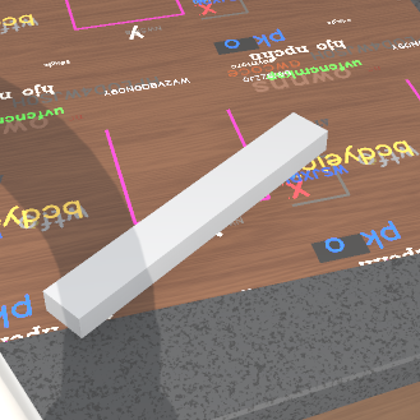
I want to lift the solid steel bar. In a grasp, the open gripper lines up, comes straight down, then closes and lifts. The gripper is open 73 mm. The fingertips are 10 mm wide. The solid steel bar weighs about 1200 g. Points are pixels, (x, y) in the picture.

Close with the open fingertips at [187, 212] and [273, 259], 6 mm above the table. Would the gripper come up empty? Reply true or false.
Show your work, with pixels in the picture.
Way in: a finger hits the solid steel bar at [186, 191].
Answer: true
